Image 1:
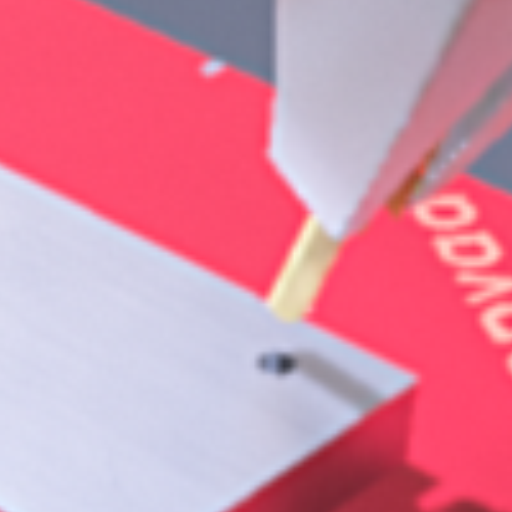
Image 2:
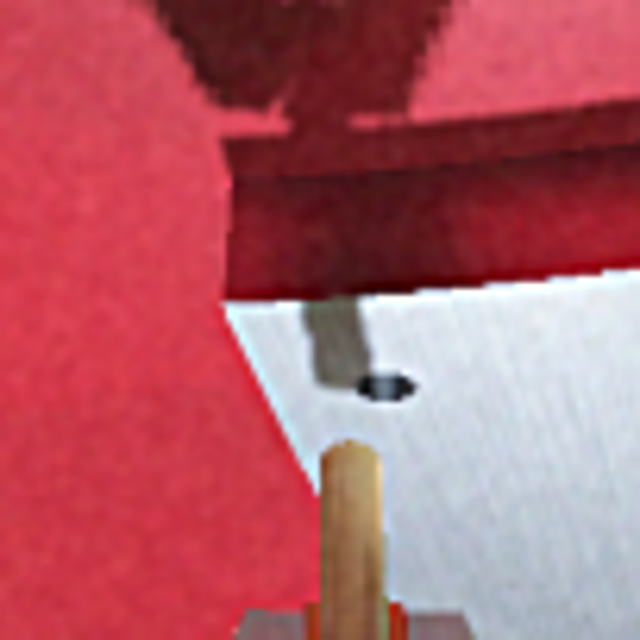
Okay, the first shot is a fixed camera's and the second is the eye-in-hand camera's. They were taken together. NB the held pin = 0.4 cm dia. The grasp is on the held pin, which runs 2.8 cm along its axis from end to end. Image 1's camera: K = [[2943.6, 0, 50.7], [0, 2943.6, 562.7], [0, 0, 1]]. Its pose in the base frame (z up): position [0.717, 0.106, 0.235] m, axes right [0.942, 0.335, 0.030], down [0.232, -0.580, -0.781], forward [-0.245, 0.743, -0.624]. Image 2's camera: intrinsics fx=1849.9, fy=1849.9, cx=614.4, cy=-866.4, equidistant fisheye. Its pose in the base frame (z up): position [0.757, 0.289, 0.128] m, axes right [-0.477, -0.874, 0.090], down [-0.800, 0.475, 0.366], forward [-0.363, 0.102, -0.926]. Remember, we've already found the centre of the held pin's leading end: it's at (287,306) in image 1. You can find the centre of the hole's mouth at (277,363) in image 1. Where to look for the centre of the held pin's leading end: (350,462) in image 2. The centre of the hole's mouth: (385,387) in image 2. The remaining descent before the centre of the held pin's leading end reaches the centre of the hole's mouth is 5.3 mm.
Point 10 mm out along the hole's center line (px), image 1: (284,282)
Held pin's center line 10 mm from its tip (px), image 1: (318,247)
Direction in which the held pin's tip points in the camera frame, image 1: [-0.24, 0.52, 0.82]
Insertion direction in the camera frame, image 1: [-0.03, 0.78, 0.62]
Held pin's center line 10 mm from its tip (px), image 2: (352,556)
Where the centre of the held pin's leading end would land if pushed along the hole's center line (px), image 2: (350,398)
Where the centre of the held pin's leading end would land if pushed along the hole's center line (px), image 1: (283,348)
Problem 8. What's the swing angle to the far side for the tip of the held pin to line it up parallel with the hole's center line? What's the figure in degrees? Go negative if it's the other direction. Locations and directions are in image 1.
-17
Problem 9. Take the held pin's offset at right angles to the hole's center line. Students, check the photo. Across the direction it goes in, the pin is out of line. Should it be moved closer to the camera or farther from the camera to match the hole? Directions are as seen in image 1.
Closer
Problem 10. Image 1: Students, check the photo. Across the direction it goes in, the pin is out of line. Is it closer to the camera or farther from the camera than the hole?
Farther
